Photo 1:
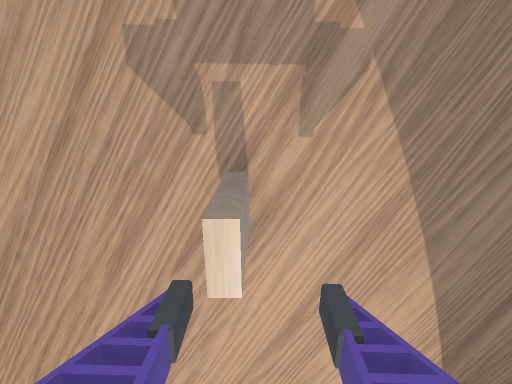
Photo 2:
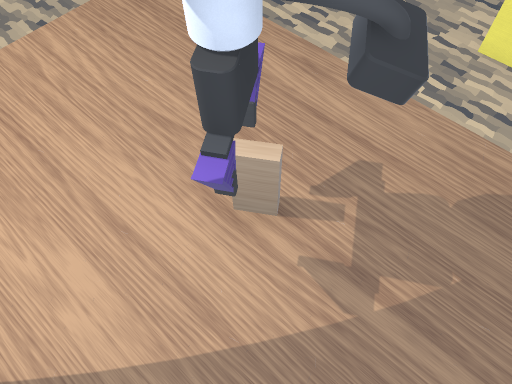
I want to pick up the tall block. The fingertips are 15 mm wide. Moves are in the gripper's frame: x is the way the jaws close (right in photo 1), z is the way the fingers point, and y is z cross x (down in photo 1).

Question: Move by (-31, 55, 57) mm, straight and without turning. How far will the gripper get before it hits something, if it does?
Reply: All the way
